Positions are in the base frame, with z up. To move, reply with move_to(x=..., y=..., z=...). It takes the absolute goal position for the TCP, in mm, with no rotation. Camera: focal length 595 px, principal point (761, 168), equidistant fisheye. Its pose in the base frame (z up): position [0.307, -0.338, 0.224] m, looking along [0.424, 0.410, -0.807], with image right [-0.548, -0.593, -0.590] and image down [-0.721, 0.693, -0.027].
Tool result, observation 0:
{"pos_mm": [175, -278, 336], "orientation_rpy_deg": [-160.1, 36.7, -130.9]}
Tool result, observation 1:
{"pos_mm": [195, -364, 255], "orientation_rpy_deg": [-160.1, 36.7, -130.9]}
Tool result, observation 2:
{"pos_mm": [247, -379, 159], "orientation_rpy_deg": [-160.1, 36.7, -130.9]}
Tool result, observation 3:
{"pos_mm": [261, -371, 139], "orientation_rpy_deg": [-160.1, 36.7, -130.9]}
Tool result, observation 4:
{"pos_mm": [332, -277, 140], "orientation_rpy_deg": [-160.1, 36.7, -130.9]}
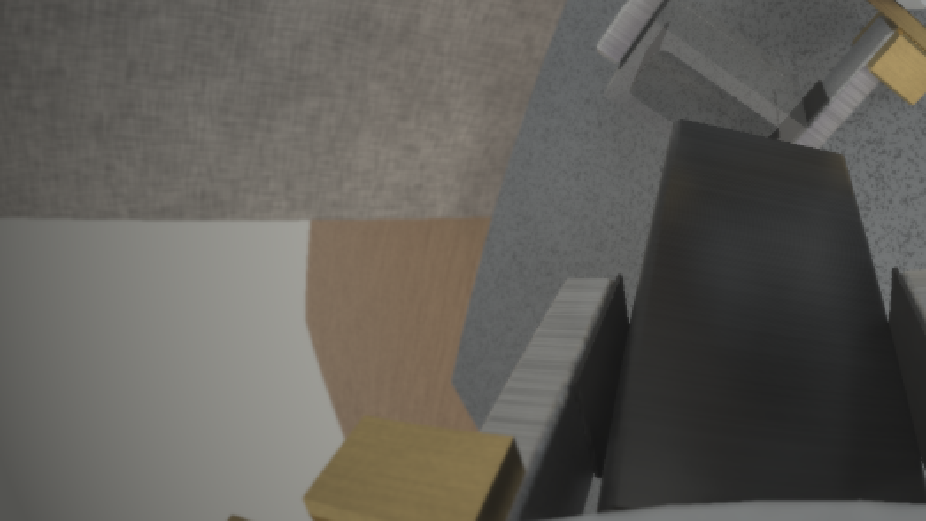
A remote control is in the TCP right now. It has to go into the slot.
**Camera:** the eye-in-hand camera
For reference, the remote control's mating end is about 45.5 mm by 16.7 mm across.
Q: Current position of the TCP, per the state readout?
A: [332, -277, 140]

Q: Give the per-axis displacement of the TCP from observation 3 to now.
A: [71, 94, 1]

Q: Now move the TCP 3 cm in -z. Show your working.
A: Now at [332, -277, 140]
Move by [0, 0, -30]
x: 332 + 0 = 332
y: -277 + 0 = -277
z: 140 - 30 = 110
Answer: move_to(x=332, y=-277, z=110)

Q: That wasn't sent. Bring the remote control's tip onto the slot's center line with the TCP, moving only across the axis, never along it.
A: move_to(x=339, y=-267, z=148)
